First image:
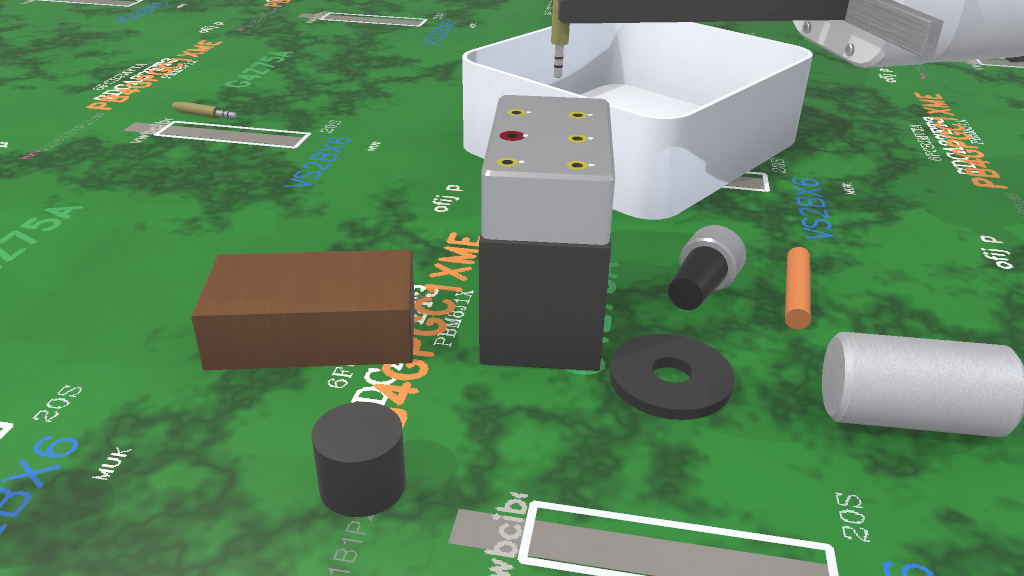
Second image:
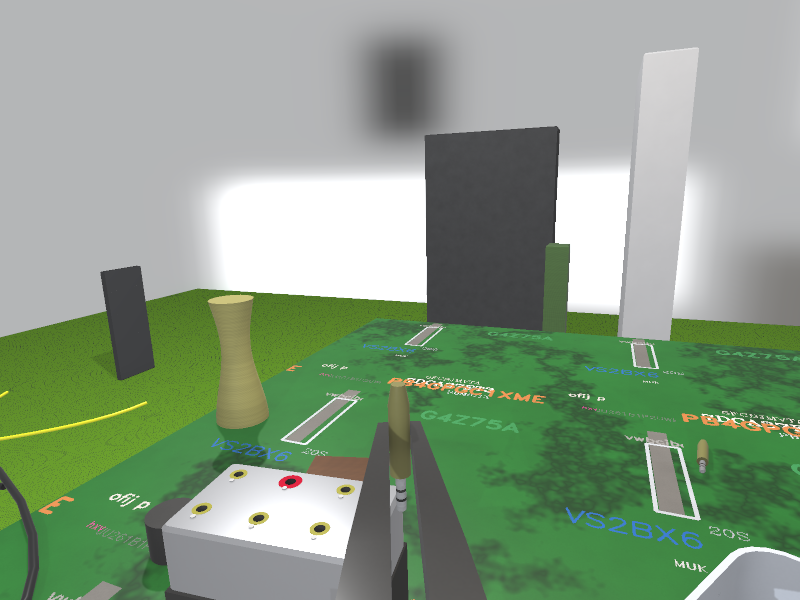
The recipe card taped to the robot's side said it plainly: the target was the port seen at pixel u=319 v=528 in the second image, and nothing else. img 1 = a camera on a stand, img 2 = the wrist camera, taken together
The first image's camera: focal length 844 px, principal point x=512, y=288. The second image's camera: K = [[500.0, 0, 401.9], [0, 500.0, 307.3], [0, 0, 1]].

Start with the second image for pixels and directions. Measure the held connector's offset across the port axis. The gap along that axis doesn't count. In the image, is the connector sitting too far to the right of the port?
Yes

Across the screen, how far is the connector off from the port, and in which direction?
28.3 mm to the right

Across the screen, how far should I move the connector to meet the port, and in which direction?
28.3 mm to the left
